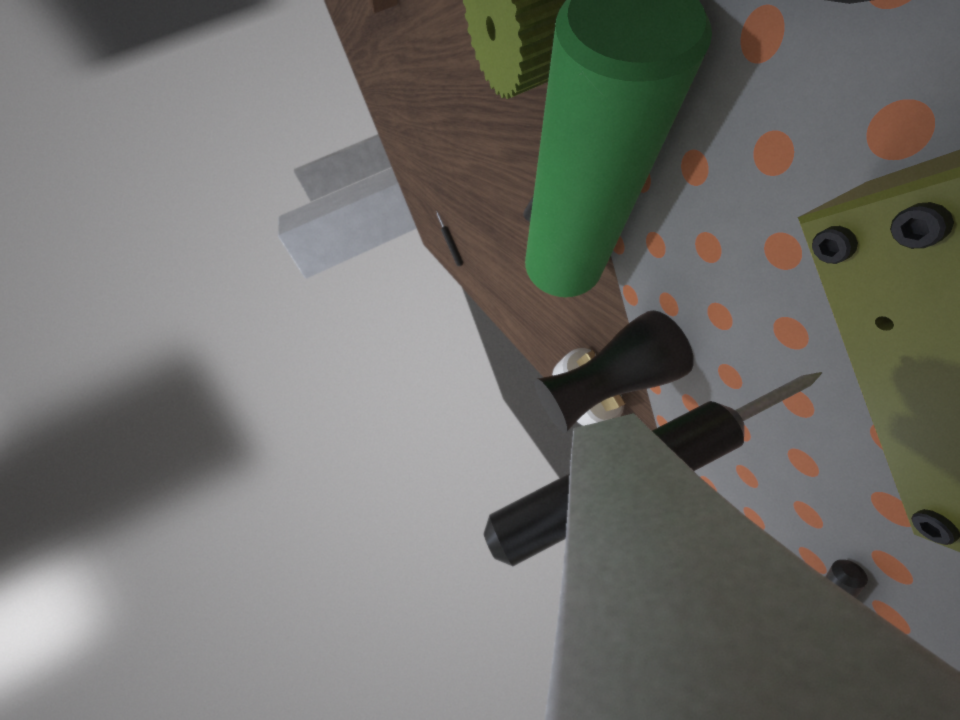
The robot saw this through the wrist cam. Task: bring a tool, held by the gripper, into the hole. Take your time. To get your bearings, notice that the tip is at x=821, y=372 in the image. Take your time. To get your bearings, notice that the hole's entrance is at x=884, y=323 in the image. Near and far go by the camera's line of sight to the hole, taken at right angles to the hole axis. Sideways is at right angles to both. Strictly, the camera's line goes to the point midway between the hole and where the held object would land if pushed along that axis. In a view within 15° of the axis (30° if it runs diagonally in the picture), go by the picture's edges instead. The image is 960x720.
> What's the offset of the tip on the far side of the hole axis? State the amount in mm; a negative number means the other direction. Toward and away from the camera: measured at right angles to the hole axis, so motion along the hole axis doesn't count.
1

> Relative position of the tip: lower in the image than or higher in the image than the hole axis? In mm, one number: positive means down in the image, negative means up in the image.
2

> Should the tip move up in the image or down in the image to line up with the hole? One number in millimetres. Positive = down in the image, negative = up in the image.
-2

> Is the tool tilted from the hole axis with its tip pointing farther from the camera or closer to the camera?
Closer

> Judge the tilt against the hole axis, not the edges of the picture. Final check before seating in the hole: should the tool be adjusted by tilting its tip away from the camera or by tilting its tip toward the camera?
It should be adjusted by tilting its tip 3° away from the camera.

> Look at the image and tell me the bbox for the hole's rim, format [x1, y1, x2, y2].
[874, 316, 893, 330]

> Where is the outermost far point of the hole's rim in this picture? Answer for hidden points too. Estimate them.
x=877, y=327

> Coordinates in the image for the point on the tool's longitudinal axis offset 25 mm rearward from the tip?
x=676, y=448

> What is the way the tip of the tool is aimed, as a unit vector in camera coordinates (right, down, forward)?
[0.90, -0.44, 0.06]

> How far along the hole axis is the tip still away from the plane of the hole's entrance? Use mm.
13 mm

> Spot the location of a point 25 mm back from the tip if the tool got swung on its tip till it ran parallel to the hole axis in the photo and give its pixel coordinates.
x=684, y=453

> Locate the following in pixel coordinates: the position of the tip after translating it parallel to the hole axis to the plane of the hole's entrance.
x=885, y=335
